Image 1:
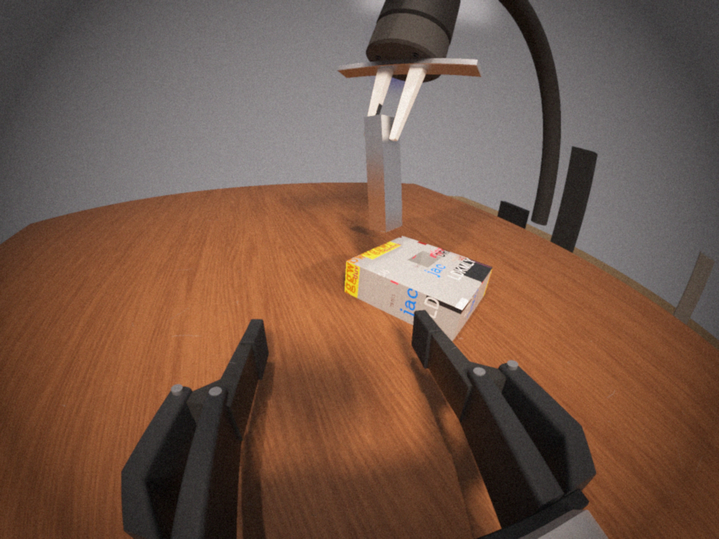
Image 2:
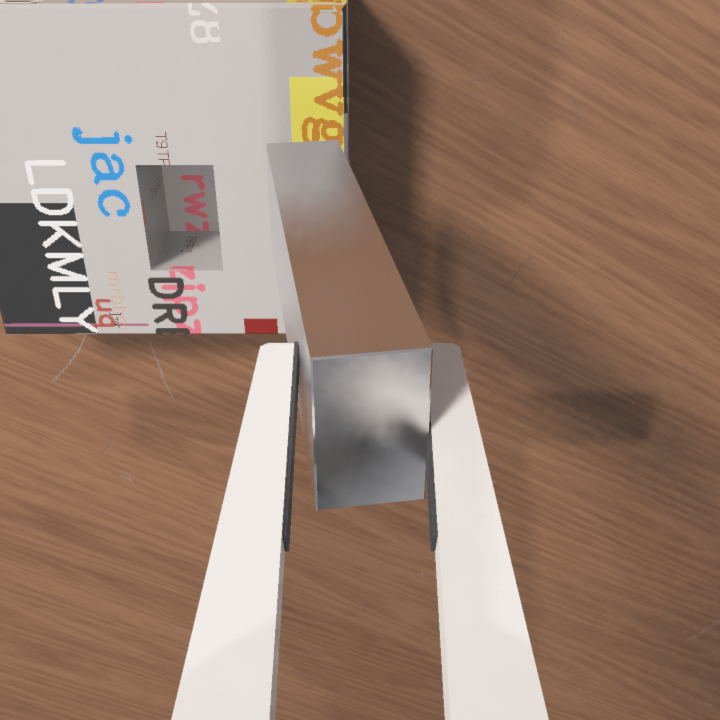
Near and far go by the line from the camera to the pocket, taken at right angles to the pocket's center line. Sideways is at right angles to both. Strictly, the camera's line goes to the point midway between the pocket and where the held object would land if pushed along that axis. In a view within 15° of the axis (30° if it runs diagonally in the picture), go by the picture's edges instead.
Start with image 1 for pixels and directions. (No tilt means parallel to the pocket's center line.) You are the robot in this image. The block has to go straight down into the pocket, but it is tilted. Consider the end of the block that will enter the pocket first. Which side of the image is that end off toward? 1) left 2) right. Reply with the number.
2

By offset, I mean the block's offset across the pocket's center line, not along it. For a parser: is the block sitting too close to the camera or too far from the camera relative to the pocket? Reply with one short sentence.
It is too far from the camera.

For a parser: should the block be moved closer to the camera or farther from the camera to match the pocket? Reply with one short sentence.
It should be moved closer to the camera.

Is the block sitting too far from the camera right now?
Yes

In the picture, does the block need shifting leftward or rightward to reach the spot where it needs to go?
It needs shifting rightward.

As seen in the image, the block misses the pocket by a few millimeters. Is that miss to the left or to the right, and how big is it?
To the left, 35.0 mm

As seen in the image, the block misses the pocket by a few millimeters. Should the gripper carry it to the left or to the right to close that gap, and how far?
To the right, 35.0 mm

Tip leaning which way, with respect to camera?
Toward the camera.
